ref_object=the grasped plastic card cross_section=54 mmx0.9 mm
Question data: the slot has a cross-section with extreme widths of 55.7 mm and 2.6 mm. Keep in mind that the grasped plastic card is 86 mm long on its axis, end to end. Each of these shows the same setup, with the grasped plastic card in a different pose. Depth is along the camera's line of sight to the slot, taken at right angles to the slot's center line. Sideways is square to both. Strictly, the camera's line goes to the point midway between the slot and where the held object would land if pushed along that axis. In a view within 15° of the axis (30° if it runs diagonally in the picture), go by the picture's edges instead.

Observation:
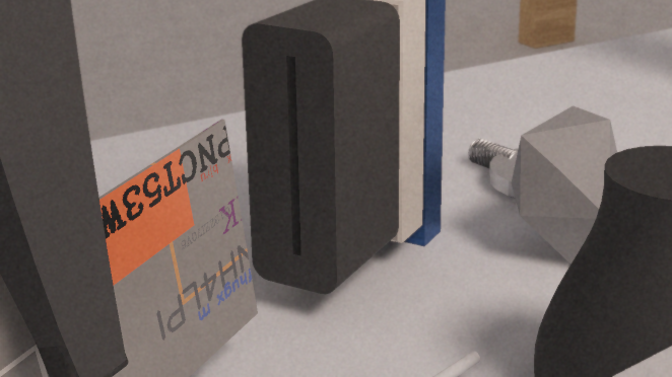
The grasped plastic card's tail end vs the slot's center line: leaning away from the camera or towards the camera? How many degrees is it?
5 degrees away
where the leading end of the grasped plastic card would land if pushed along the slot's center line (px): [293, 185]

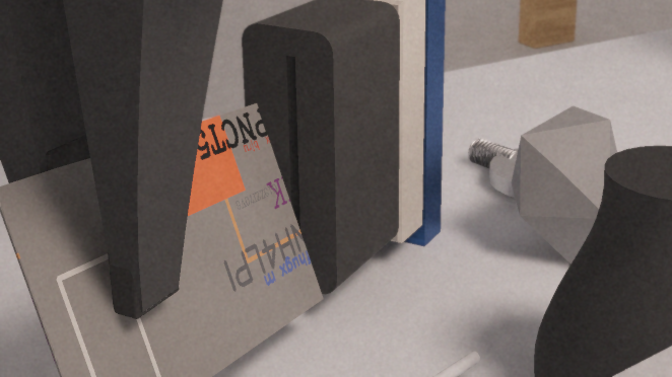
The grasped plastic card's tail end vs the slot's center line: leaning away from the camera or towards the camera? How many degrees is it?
4 degrees towards
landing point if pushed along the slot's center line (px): [297, 196]

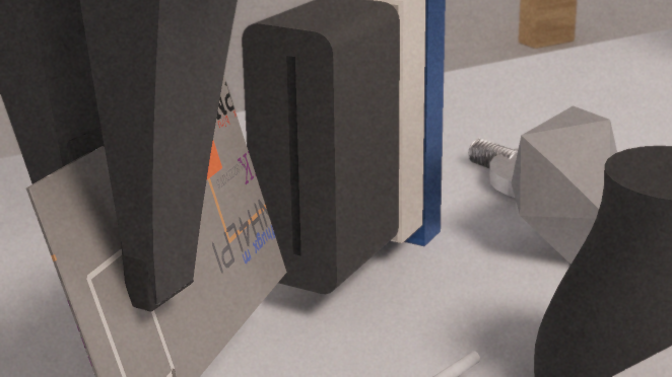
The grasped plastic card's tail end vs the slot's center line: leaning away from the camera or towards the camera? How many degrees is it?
13 degrees towards
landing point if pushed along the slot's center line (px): [272, 165]
